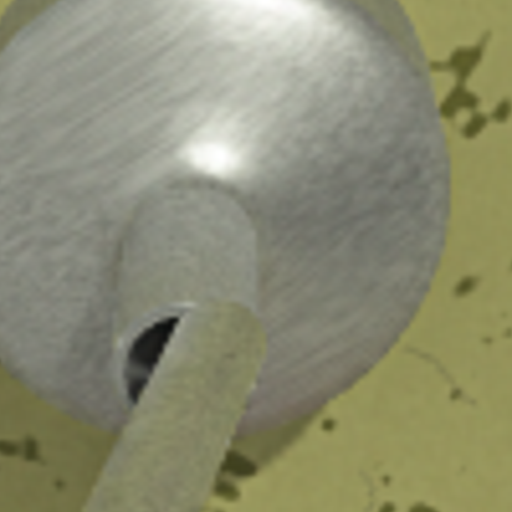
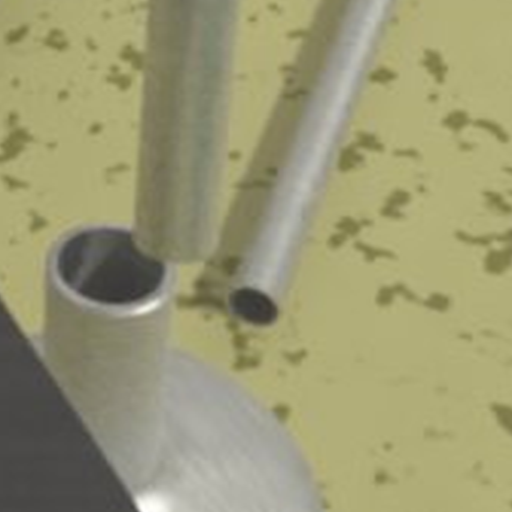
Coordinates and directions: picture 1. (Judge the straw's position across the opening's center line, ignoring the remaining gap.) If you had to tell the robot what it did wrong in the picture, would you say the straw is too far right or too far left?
I'd say it's too far right.

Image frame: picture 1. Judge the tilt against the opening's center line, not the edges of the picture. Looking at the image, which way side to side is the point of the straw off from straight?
Right

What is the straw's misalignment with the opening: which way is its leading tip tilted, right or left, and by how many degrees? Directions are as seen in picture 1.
Right, 10 degrees

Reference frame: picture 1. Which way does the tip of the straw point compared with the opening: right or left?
Right

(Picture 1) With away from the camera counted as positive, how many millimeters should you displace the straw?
5.9 mm

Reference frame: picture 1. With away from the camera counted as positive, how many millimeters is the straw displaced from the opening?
-5.9 mm

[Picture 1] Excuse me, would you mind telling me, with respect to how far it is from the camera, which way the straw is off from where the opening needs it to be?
Too near the camera
